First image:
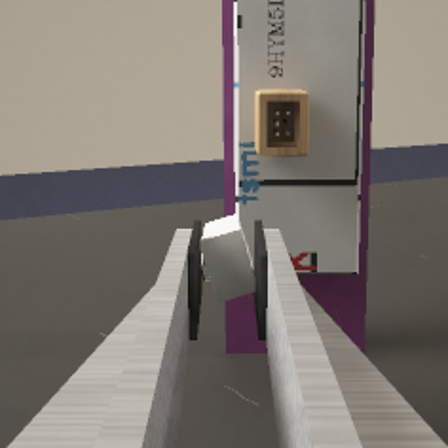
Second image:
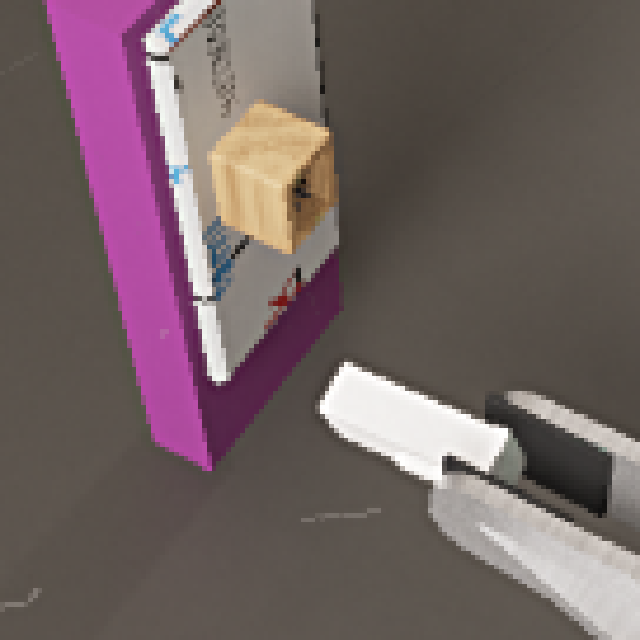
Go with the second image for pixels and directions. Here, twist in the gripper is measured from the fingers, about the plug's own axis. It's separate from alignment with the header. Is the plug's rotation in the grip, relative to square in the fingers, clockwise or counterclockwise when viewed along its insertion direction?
Counterclockwise
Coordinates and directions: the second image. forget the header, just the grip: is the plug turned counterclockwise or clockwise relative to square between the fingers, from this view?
counterclockwise
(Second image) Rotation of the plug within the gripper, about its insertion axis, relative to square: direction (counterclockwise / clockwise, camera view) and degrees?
counterclockwise, 17°
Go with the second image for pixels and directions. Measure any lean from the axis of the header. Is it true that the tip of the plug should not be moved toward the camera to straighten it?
No
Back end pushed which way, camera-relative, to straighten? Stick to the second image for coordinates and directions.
Away from the camera.
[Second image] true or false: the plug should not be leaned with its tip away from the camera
true
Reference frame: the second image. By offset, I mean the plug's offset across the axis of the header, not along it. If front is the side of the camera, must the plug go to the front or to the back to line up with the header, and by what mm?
To the front, 14.8 mm.
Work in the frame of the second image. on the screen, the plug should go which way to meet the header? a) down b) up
b
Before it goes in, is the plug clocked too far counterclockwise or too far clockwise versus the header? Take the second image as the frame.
counterclockwise
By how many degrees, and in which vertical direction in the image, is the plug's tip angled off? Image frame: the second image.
3° down
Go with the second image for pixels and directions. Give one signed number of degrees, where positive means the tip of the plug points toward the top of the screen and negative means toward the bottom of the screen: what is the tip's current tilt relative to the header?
-3
